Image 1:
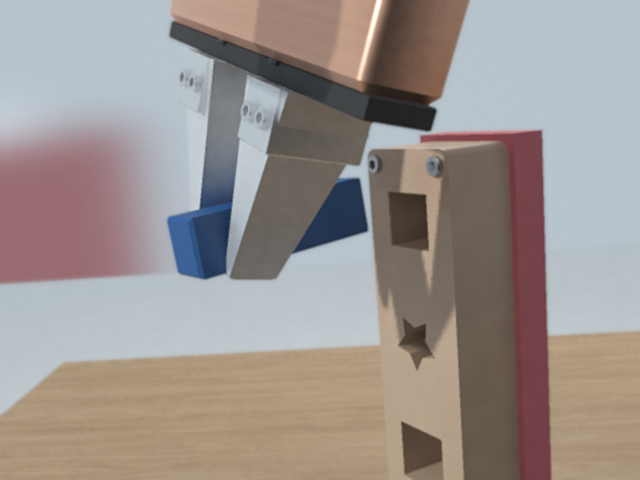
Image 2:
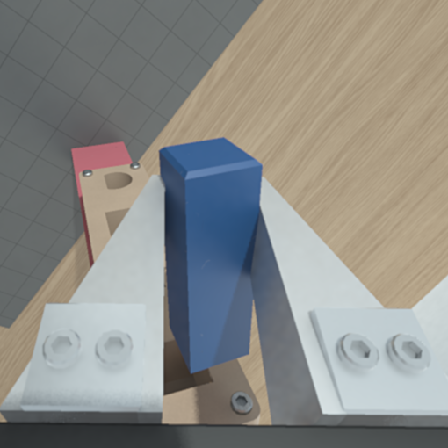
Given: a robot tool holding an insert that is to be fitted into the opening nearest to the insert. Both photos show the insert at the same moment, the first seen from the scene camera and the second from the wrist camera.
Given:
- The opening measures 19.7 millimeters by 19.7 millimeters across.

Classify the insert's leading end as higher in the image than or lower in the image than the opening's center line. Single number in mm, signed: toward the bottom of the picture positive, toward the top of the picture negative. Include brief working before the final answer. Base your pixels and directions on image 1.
Leading end at (350, 203), opening at (408, 221)
Gap along the axis ≈ 18.4 mm
Pushed straight in, it lands at (391, 196)
Its miss has a component of 27.2 px toward the top of the picture
Scale that way ≈ 2.81 px/mm
Offset = 27.2 / 2.81 = 9.7 mm
Answer: -9.7
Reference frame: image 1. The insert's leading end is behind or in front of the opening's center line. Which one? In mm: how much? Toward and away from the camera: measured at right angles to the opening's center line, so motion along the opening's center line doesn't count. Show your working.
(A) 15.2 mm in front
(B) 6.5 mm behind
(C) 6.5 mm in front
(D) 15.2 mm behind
Image 1: leading end at (350, 203), opening at (408, 221)
Image 2: leading end at (207, 342), opening at (175, 363)
Let g be the gap along the axis, d the offset away from image 1's camera, and s the offset downward in image 1
s ≈ -9.7 mm
In image 1 it looks 18.2 mm out along the axis: 0.77 g + 0.64 d + 0.02 s = 18.2
In image 2 it looks 10.0 mm across the axis (right is positive): 0.9 d - 0.43 s = 10.0
Solving: g = 18.5 mm, d = 6.5 mm
Answer: B
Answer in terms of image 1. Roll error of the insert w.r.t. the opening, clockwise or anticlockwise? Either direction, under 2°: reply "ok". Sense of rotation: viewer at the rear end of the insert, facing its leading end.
Anticlockwise
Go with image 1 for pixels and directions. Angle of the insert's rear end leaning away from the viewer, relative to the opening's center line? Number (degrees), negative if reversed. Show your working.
Leading end at (350, 203)
50 mm back along its center line: (221, 237)
If it were straight, that would be at (220, 226)
The difference has a component of 1.3 px away from the viewer
At about 1.39 px/mm, that's 1.3 / 1.39 = 0.9 mm
Its rear end leans asin(0.9 / 50) = 1° that way, so its leading end points toward the viewer
Answer: 1
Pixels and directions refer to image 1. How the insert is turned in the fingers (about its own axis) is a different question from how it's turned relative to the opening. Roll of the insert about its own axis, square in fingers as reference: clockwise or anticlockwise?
Anticlockwise
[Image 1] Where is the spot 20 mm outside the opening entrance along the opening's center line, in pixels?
(362, 230)
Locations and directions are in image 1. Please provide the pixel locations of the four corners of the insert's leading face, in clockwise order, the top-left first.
(333, 180), (360, 180), (368, 227), (341, 226)
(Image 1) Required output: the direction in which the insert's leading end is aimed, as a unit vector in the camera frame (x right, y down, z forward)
[0.82, -0.24, 0.52]
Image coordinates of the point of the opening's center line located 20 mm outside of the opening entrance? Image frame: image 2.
(174, 324)
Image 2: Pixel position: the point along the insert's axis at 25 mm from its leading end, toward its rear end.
(207, 279)
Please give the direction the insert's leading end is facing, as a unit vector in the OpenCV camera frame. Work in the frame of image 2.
[0.05, 0.89, 0.46]
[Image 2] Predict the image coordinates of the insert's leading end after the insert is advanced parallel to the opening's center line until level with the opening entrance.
(206, 378)
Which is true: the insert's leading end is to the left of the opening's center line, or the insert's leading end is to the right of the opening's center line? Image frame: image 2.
Right
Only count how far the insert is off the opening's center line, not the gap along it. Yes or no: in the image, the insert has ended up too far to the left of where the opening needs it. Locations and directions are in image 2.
No
